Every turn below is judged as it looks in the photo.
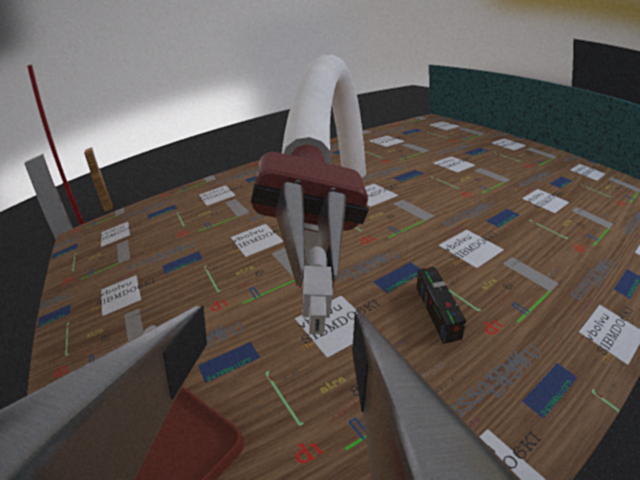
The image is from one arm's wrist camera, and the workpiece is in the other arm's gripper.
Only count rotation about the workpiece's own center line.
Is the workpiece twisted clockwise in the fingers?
No
